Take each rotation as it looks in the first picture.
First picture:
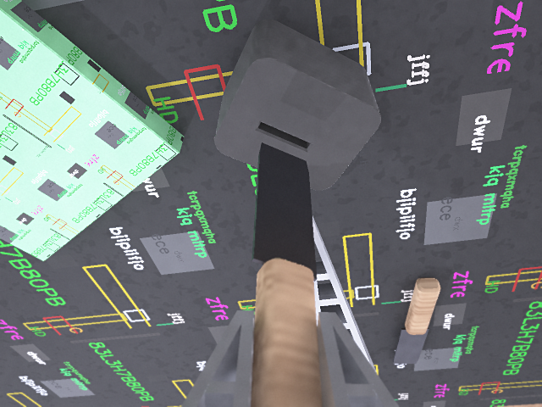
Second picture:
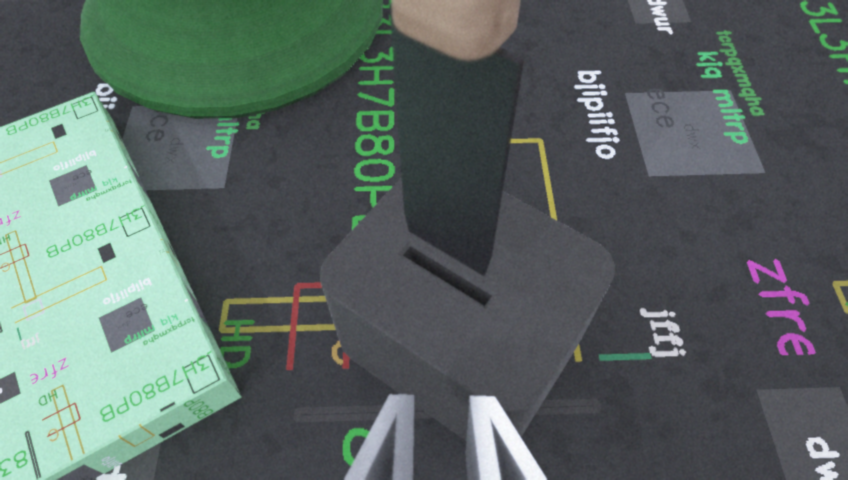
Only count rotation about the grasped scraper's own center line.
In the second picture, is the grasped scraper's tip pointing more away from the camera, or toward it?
Away
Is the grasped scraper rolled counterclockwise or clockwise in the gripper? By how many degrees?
Clockwise, 25°
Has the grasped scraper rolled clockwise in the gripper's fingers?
Yes
